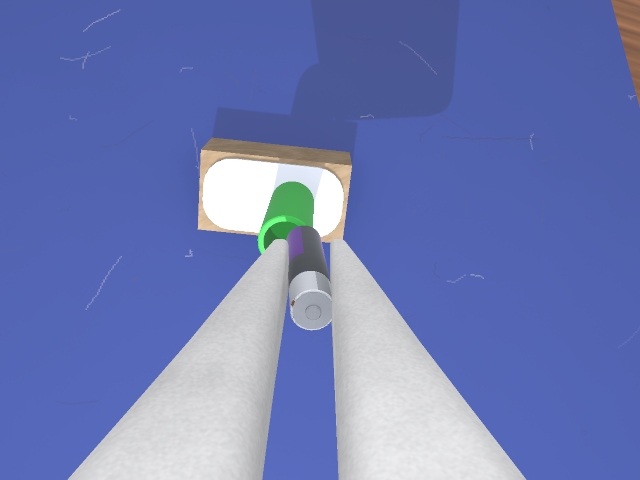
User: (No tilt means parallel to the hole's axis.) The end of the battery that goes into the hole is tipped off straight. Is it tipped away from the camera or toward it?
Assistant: toward

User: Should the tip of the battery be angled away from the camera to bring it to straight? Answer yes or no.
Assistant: yes

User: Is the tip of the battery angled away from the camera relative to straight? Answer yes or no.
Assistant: no

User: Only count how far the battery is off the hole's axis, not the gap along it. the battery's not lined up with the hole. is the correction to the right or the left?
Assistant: to the left

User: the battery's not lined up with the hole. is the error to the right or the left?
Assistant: to the right

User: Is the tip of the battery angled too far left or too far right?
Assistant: Too far left

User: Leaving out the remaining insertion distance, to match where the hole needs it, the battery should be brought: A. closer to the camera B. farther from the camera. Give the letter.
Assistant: B
